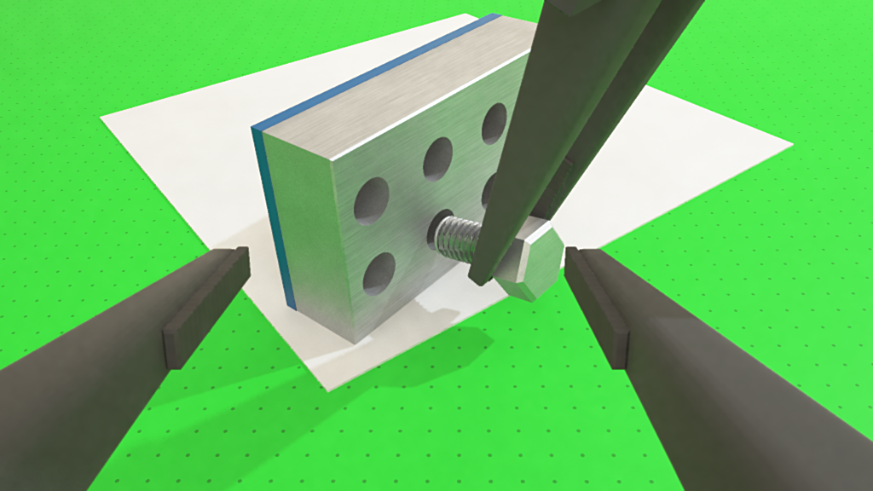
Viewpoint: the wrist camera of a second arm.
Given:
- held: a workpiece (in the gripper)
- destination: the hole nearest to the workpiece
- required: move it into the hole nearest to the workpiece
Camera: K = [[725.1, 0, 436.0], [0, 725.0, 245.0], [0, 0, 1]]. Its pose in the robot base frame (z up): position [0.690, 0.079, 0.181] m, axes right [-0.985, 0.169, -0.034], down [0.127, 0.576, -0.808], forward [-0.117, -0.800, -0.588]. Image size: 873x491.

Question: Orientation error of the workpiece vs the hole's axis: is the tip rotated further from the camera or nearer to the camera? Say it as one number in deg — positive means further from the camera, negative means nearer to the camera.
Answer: 7
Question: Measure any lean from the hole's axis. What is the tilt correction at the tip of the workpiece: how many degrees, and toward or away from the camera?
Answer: 7° toward the camera
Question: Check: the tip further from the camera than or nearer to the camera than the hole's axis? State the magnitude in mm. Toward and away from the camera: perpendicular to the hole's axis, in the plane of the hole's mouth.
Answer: 1.3 mm nearer
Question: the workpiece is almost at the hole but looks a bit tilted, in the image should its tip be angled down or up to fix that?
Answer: its tip should be angled up.
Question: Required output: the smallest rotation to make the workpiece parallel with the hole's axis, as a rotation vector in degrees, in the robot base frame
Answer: [-7, -6, 1]
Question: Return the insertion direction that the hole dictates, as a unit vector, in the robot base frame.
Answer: [0.65, -0.76, 0.00]
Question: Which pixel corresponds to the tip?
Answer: (447, 235)
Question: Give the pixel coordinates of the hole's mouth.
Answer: (440, 229)
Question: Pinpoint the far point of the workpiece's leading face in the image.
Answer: (457, 240)
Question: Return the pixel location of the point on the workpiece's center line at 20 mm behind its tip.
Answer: (489, 247)
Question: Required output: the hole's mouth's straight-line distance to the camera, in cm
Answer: 27.6 cm
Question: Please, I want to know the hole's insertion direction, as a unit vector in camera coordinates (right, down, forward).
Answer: [-0.77, -0.35, 0.53]
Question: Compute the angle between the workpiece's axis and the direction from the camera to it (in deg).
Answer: 51
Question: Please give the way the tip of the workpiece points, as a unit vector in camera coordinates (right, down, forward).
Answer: [-0.74, -0.22, 0.63]
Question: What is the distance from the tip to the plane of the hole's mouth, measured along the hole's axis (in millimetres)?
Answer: 4.4
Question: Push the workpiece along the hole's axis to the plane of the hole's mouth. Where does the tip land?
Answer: (438, 231)
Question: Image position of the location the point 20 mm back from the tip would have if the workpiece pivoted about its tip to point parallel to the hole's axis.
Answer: (490, 254)
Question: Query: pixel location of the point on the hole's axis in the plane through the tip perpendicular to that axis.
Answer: (449, 233)
